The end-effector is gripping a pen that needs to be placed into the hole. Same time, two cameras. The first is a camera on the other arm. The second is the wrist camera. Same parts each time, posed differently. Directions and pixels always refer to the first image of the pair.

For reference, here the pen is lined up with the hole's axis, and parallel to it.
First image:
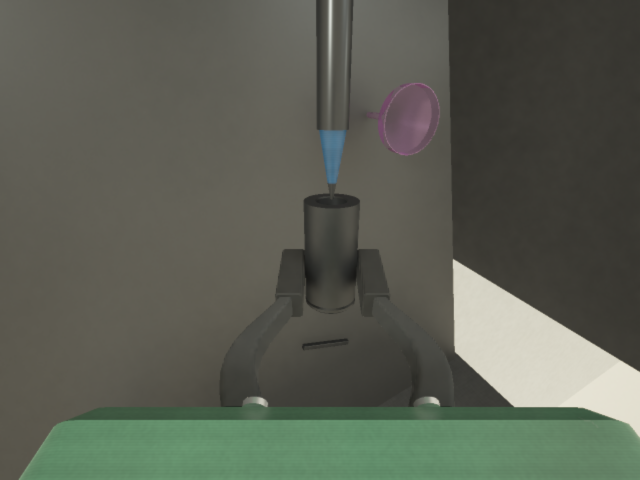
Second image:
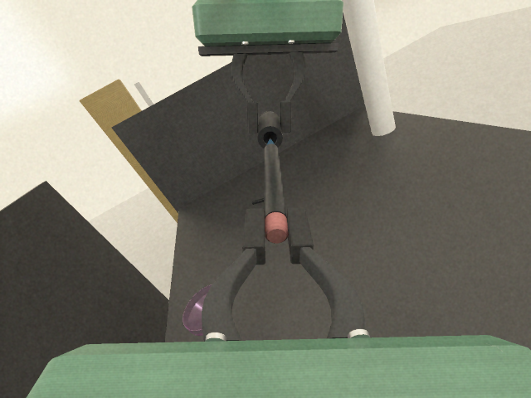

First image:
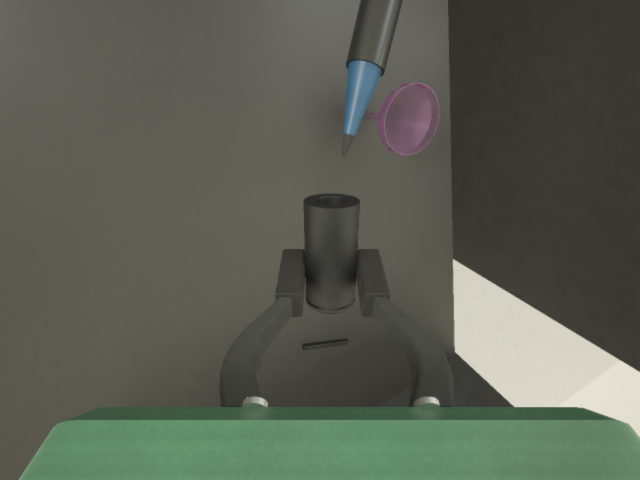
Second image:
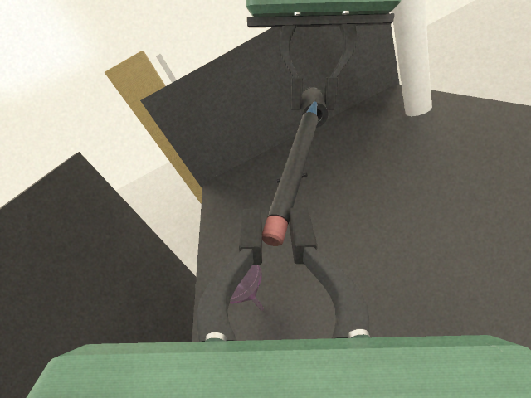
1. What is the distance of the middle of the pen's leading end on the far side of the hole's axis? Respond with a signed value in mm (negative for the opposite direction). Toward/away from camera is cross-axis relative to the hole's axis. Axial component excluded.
-19
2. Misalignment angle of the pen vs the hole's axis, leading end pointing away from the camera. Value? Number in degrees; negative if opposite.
-15.1
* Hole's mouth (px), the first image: (331, 200)
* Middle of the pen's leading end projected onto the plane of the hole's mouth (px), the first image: (341, 216)

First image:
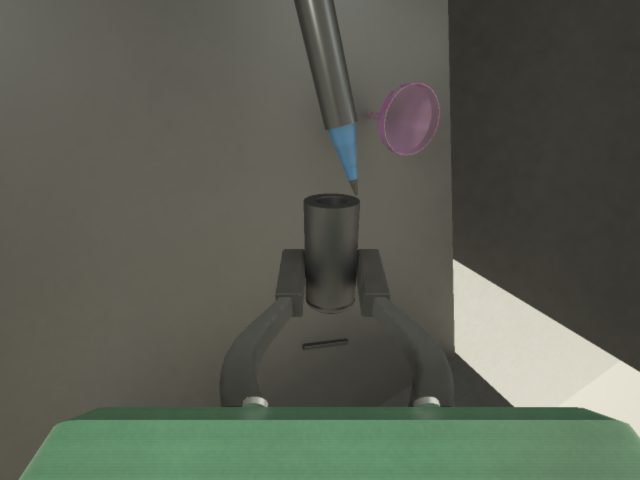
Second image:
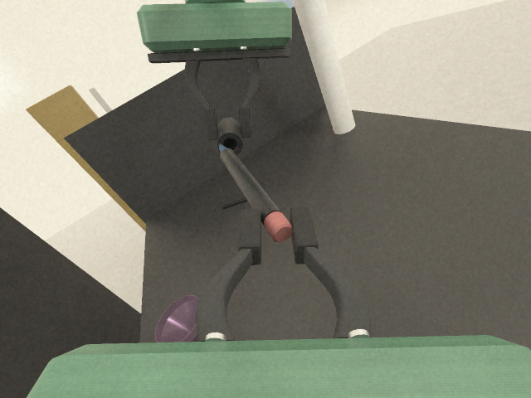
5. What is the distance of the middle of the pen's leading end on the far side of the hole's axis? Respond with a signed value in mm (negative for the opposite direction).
-2
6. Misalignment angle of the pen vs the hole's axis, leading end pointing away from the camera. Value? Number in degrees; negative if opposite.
1.3
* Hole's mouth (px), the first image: (331, 200)
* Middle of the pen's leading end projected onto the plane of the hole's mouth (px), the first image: (356, 202)
